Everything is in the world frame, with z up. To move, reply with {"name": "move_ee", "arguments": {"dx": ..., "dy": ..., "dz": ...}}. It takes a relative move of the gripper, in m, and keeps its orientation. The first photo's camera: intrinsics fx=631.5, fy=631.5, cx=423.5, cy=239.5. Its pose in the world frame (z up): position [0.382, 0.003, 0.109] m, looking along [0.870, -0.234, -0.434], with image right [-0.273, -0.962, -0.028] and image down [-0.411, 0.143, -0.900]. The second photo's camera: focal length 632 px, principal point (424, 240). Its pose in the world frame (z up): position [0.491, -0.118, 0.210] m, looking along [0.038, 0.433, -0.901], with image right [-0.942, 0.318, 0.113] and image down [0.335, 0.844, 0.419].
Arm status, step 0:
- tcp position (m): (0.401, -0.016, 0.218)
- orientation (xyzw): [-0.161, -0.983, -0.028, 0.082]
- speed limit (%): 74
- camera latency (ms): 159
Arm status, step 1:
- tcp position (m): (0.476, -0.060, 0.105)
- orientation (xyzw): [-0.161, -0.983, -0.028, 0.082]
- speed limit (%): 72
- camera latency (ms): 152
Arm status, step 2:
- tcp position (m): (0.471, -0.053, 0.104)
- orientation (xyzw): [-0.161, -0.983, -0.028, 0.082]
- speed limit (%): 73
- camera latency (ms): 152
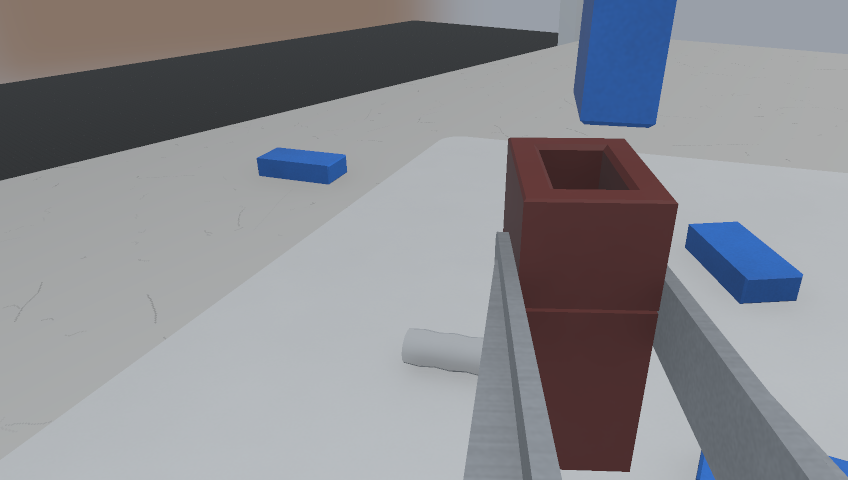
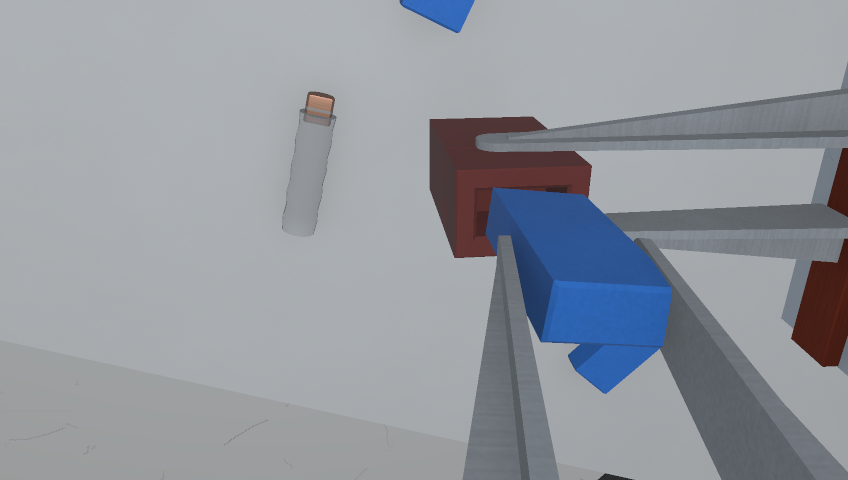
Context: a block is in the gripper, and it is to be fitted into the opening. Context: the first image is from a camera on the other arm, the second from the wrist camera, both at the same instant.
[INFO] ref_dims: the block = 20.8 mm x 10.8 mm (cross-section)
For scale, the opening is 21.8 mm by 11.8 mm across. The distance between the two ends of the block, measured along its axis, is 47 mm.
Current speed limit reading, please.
73%
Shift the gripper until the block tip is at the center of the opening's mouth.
{"name": "move_ee", "arguments": {"dx": 0.001, "dy": 0.004, "dz": -0.009}}
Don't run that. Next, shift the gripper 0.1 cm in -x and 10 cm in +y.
{"name": "move_ee", "arguments": {"dx": -0.001, "dy": 0.100, "dz": 0.000}}
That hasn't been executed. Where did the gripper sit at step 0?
(0.401, -0.016, 0.218)
